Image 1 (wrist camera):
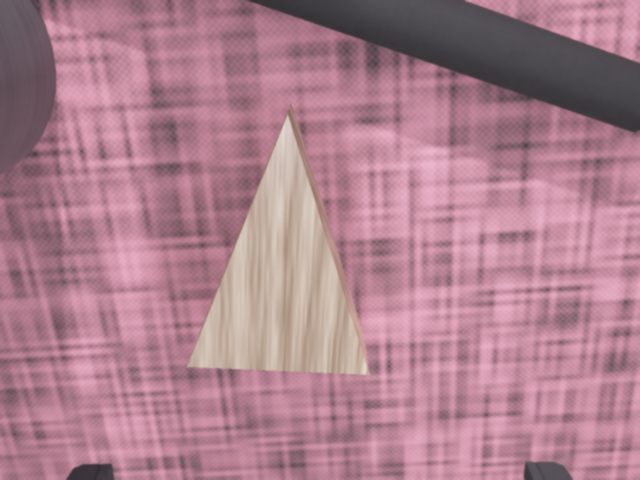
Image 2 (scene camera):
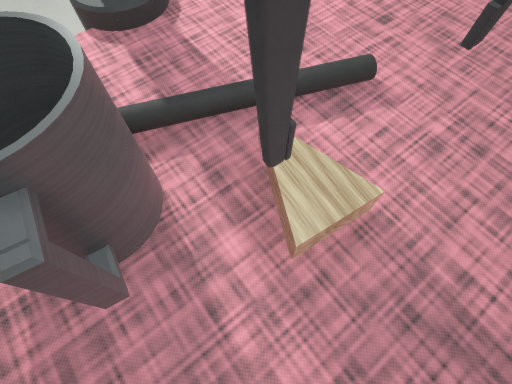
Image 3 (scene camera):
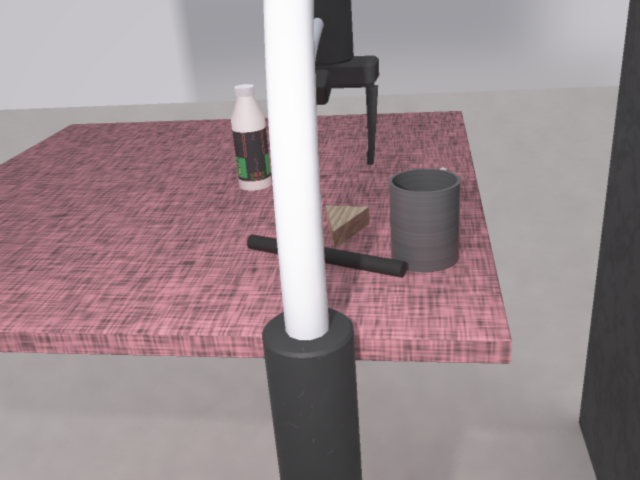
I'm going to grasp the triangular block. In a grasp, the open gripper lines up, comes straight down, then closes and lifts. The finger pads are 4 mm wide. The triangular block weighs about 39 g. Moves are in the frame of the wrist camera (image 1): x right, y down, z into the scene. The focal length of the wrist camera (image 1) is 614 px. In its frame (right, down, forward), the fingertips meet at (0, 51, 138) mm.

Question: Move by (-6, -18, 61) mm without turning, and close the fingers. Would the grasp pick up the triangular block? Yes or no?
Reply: No

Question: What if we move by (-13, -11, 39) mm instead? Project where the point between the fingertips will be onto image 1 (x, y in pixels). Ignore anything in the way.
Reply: (274, 379)

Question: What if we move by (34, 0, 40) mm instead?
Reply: (438, 417)

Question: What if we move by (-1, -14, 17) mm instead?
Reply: (313, 388)
